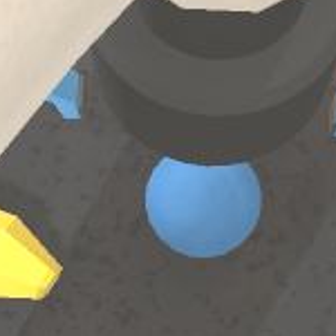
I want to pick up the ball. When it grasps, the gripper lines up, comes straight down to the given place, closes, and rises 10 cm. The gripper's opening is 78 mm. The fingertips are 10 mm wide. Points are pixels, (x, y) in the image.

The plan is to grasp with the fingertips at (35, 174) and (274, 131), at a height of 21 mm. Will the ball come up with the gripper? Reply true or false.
false
